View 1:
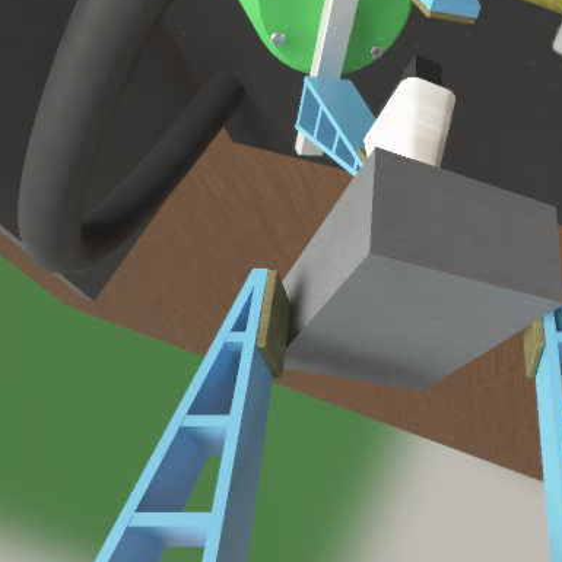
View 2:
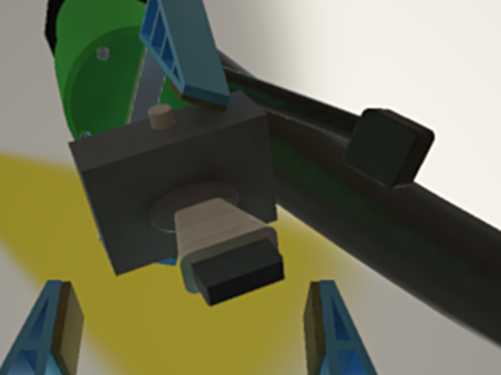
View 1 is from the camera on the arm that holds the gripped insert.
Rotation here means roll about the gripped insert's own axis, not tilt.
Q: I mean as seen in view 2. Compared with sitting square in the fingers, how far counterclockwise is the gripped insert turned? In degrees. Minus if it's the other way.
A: 28

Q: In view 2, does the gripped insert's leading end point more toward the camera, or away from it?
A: toward

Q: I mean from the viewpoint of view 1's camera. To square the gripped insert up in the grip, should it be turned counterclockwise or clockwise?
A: counterclockwise
